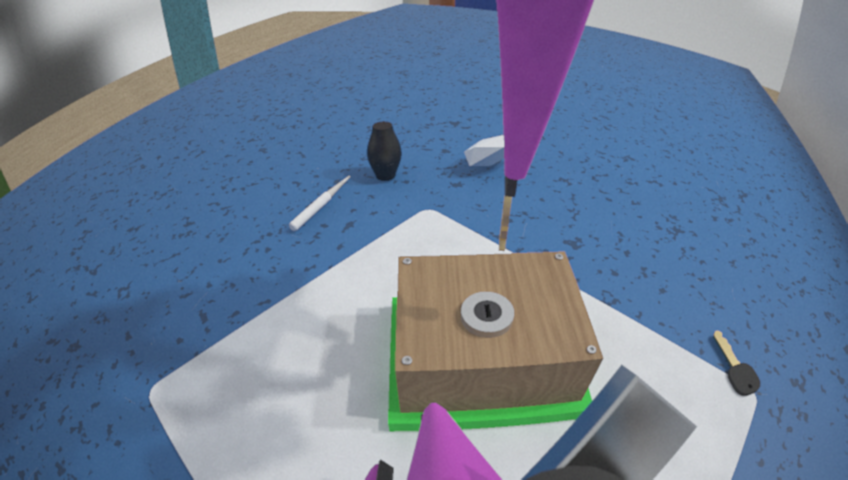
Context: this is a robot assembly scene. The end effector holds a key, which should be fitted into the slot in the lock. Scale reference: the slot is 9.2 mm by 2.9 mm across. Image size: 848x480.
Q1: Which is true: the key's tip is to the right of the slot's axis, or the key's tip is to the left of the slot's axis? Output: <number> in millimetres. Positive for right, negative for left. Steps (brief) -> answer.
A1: Leading end at [501, 249], slot at [487, 310]
Gap along the axis ≈ 43.6 mm
Pushed straight in, it lands at [492, 313]
Its miss has a component of 4.6 px right
Scale that way ≈ 1.94 px/mm
Offset = 4.6 / 1.94 = 2.4 mm
So: 2.4

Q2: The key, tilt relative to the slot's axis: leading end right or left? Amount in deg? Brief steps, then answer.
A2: Leading end at [501, 249]
30 mm back along its center line: [508, 192]
If it were straight, that would be at [508, 192]
The difference has a component of 0.0 px right
At about 2.49 px/mm, that's 0.0 / 2.49 = 0.0 mm
Its top leans asin(0.0 / 30) = 0° that way
So: 0°

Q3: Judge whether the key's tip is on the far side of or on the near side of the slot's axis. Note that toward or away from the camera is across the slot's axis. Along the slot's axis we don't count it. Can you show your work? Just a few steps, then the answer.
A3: Leading end at [501, 249], slot at [487, 310]
Gap along the axis ≈ 43.6 mm
Pushed straight in, it lands at [492, 313]
Its miss has a component of 1.9 px to the near side
Scale that way ≈ 1.46 px/mm
Offset = 1.9 / 1.46 = 1.3 mm
So: Near side
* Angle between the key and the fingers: 3°
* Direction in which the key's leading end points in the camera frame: [0.01, 0.77, 0.64]
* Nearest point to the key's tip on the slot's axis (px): [496, 246]
